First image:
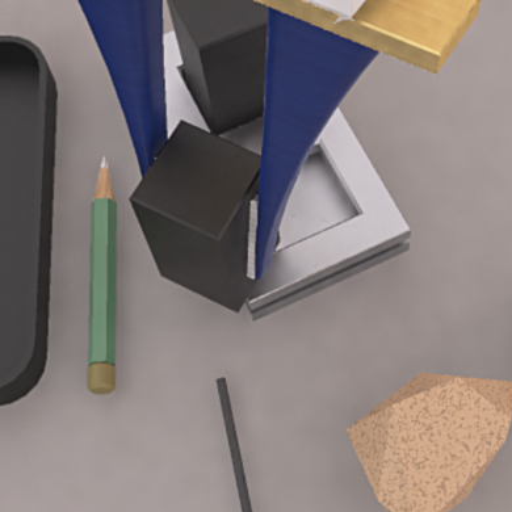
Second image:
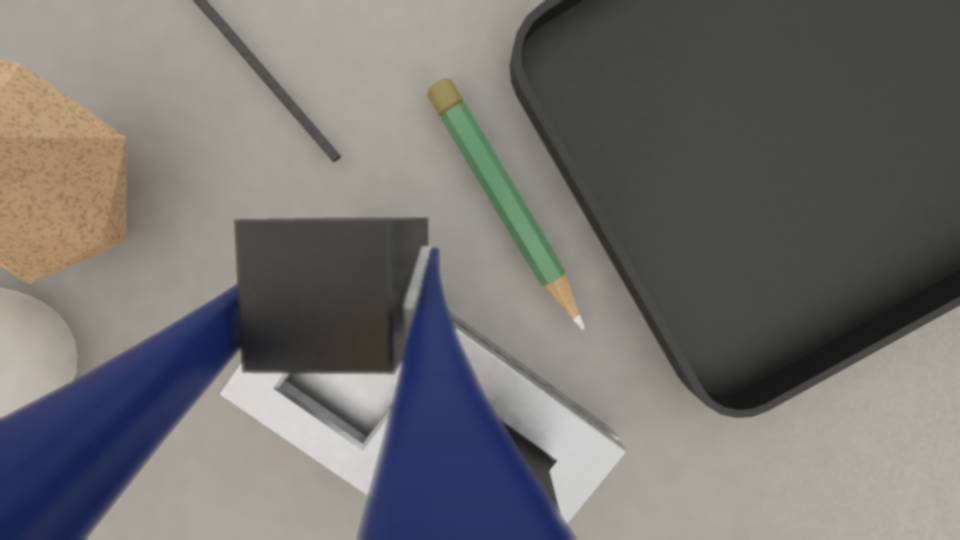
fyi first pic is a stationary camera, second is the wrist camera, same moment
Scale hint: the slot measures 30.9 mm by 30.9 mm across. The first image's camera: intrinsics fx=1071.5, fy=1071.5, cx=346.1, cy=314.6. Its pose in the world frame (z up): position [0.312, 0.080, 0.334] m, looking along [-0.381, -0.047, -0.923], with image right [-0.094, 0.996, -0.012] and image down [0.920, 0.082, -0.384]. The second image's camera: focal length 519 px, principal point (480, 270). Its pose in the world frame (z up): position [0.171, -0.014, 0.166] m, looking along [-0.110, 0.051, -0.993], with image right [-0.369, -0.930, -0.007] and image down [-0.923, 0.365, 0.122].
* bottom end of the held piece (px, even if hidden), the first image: (221, 259)
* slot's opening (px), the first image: (297, 194)
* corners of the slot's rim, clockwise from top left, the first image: (237, 176), (318, 141), (359, 212), (275, 249)
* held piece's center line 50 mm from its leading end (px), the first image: (201, 186)
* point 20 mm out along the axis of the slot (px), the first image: (294, 163)
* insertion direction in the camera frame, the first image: [0.01, 0.38, 0.92]
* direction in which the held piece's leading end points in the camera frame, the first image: [0.00, 0.36, 0.93]
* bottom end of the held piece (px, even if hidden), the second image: (379, 267)
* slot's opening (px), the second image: (349, 377)
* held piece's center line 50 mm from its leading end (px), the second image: (323, 293)
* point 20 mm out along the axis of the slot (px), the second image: (329, 402)
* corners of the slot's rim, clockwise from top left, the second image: (335, 306), (420, 367), (361, 446), (277, 387)
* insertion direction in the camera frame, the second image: [0.01, -0.12, 0.99]
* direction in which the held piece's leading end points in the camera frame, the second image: [0.02, -0.11, 0.99]
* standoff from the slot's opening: 1.9 mm
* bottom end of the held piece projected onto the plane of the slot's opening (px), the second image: (381, 266)
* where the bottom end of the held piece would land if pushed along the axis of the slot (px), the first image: (222, 261)

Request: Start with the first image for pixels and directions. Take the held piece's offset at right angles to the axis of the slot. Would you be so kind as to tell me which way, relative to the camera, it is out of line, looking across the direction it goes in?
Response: Toward the camera

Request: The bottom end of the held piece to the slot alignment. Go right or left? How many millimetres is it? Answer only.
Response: right, 28.9 mm

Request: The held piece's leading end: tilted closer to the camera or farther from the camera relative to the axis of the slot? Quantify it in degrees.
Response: farther, 1.3 degrees

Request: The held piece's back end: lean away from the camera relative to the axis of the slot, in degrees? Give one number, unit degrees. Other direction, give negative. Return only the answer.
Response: -1.3

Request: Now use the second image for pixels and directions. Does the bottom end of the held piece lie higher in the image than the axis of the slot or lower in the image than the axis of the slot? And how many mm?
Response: higher, 33.5 mm
